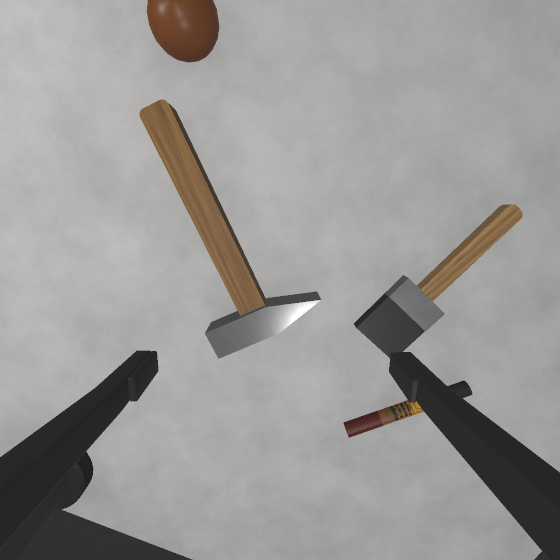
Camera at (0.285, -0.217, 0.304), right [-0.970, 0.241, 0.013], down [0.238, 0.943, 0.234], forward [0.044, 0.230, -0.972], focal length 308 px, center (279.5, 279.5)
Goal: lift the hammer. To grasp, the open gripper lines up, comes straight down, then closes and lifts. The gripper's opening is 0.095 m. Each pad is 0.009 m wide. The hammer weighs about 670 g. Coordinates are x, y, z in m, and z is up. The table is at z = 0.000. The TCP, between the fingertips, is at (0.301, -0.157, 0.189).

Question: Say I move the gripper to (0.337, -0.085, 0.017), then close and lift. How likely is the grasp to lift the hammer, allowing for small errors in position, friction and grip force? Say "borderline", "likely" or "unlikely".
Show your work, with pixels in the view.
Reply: Open fingertips: (210, 348) and (304, 349)
Their height above the table: 0.017 m
Way in: clear.
The fingers overlap it by 0.012 m from their tips.
They meet a corner or a slope.
That's too steep for friction to hold.
Answer: unlikely

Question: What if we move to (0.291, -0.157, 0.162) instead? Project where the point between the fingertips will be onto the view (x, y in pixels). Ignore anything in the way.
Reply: (294, 330)

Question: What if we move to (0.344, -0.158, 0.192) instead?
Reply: (168, 387)

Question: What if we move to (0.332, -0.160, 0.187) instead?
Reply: (200, 369)

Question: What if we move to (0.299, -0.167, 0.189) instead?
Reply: (271, 338)

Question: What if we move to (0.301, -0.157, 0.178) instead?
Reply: (274, 350)

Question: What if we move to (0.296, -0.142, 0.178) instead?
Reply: (291, 376)

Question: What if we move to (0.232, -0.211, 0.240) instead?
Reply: (540, 169)

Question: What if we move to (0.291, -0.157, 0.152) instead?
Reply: (292, 322)
